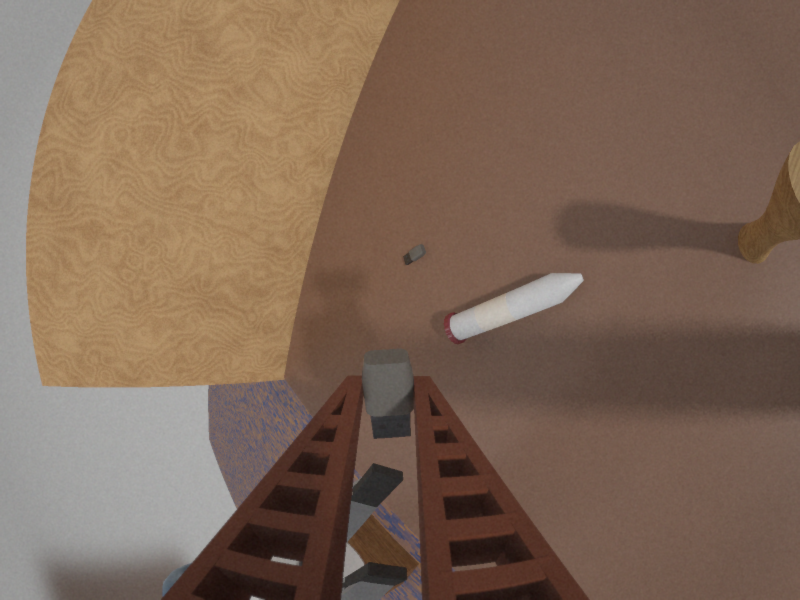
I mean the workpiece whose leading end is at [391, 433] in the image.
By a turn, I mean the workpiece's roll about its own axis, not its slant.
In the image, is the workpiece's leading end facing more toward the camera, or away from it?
Away

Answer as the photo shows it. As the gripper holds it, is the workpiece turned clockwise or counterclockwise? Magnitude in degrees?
Counterclockwise, 4.4°

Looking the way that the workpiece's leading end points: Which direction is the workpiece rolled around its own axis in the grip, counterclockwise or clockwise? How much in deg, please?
Counterclockwise, 4.4°
